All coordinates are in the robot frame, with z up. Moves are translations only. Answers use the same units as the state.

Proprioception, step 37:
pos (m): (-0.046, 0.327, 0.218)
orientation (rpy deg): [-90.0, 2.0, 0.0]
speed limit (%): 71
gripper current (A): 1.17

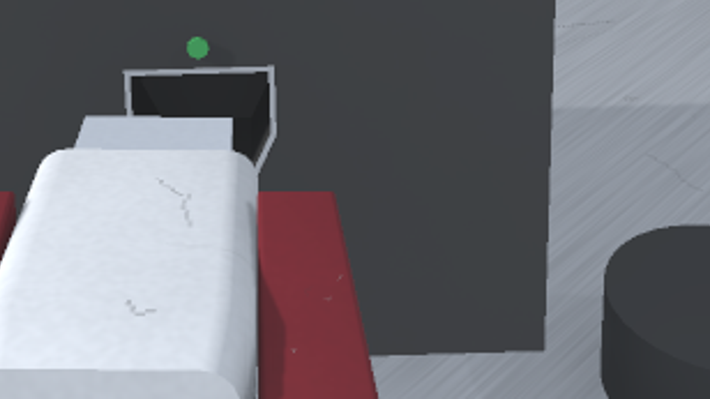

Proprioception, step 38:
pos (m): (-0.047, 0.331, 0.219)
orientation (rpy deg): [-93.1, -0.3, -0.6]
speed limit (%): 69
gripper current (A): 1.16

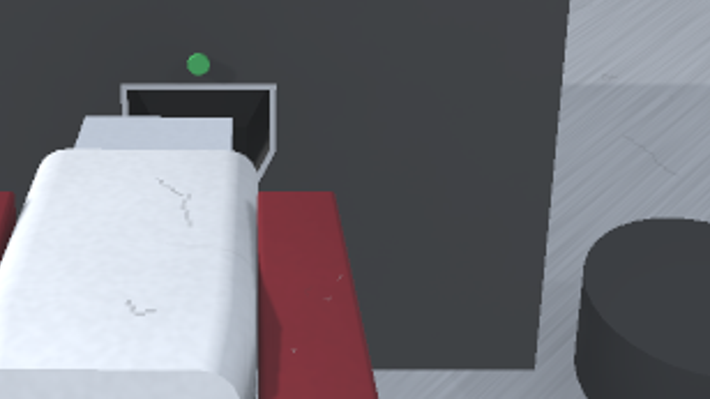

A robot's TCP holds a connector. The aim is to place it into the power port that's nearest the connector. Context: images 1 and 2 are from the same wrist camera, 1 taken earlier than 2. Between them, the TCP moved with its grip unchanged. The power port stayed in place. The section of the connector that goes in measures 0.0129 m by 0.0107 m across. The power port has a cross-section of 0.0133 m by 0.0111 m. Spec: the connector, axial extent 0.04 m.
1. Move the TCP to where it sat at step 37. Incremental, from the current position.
(0.001, -0.004, -0.001)

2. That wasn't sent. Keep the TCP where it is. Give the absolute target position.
(-0.047, 0.331, 0.219)
